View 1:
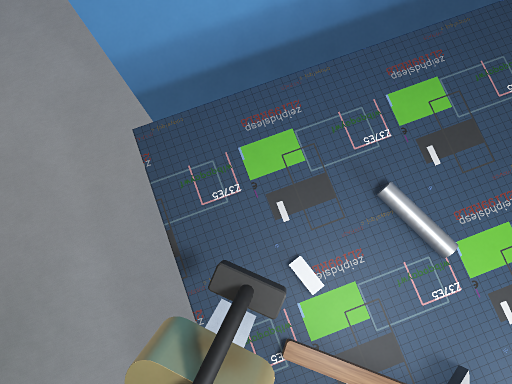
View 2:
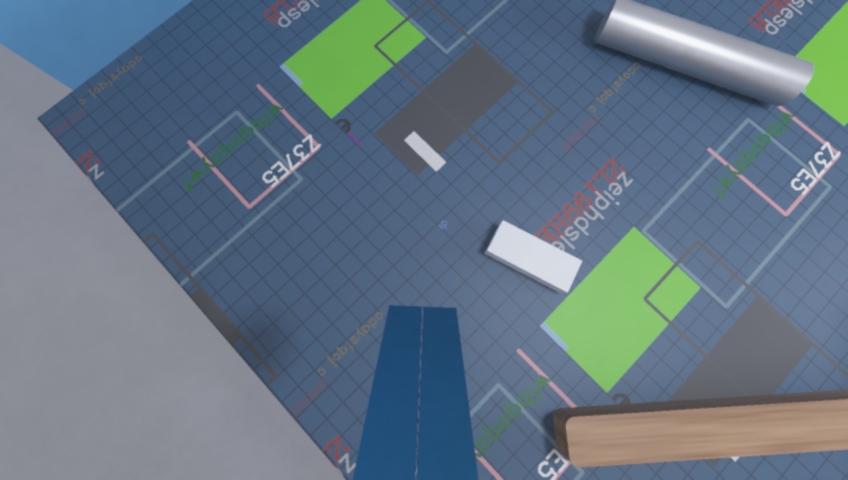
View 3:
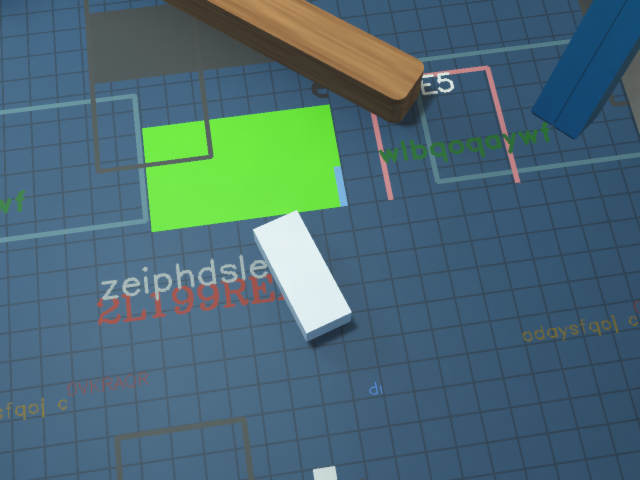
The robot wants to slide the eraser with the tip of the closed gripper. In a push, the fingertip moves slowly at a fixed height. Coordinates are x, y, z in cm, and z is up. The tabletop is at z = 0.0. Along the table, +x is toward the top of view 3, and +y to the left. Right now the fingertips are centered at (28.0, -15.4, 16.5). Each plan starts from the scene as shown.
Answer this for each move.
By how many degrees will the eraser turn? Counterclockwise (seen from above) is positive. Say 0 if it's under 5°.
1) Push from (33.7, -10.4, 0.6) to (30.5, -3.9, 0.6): 49
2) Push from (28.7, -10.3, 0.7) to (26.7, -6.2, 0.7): -51
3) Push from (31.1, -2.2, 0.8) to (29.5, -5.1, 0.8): -10
